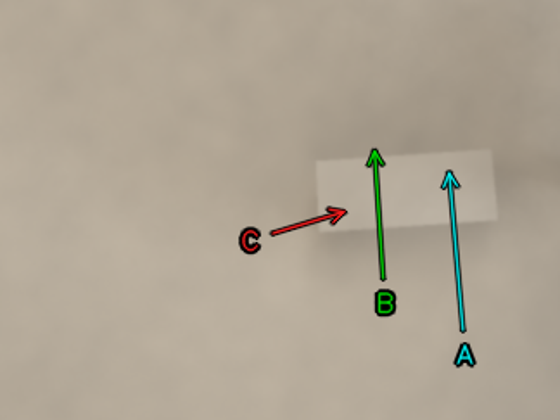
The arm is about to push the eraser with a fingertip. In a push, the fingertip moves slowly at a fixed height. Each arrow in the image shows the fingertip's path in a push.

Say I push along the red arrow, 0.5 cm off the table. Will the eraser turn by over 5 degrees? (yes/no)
no
